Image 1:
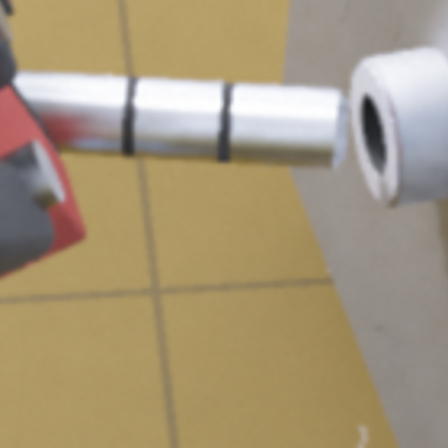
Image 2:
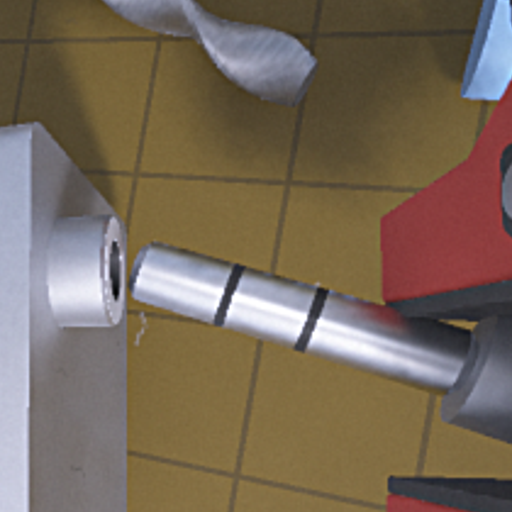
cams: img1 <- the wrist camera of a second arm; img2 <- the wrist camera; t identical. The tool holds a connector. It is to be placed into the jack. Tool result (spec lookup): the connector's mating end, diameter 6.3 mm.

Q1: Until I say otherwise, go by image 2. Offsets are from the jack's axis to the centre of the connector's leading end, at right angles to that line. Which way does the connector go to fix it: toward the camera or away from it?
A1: Away from the camera, 1.1 mm.
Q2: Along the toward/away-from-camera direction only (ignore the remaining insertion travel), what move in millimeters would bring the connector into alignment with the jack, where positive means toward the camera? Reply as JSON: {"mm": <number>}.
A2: {"mm": -1.1}
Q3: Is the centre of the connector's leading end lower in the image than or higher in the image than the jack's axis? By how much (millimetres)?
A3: higher, 0.2 mm
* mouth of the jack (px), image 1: (373, 134)
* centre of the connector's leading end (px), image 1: (347, 130)
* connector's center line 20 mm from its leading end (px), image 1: (94, 115)
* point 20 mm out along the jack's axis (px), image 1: (129, 179)
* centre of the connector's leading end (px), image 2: (136, 267)
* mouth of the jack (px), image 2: (115, 270)
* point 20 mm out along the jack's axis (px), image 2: (329, 259)
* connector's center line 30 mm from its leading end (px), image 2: (467, 366)
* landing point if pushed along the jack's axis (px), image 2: (113, 268)
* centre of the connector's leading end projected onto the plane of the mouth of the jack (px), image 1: (375, 124)
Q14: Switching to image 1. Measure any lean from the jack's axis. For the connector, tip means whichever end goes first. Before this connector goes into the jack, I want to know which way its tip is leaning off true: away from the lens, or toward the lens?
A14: Toward the lens
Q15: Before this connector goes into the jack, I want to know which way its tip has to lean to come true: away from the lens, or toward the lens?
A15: Away from the lens
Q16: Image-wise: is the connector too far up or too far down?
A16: Too far up
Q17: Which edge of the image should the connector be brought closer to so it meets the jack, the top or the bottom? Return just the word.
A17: bottom
